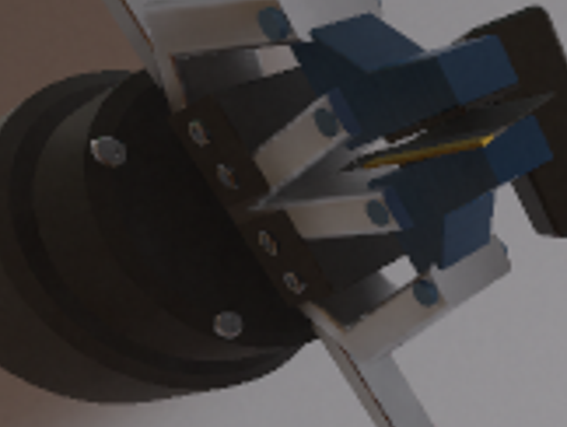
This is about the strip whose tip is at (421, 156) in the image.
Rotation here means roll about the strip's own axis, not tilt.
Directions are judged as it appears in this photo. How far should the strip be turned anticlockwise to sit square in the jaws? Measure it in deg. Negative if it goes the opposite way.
8.7
